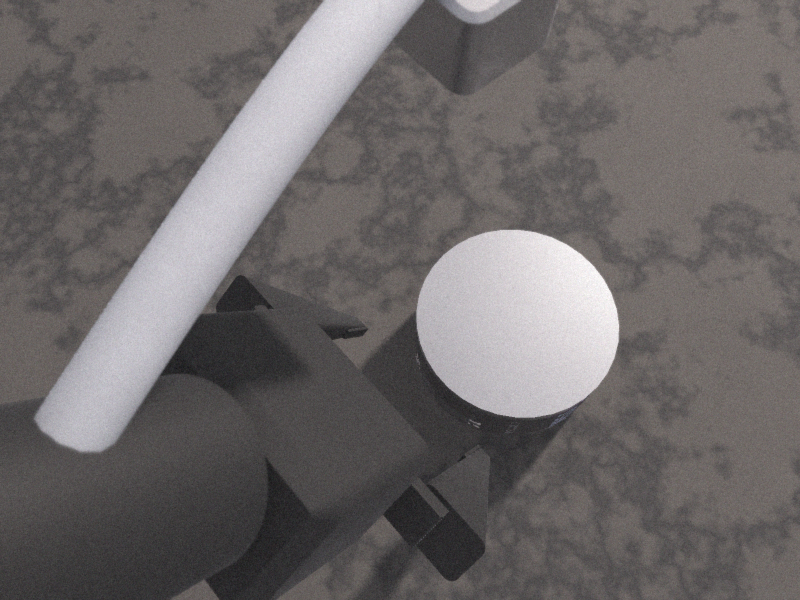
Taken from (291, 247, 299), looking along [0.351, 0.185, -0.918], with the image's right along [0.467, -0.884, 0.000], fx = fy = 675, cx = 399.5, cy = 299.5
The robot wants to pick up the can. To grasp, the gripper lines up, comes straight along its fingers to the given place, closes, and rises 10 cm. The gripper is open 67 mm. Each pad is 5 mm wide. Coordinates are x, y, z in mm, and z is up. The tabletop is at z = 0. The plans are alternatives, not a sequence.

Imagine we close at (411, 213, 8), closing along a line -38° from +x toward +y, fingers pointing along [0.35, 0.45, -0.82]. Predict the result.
A finger hits the can on the way in.

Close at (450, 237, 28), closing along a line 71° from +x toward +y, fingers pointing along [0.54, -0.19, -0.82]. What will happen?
It slips out as the fingers close.
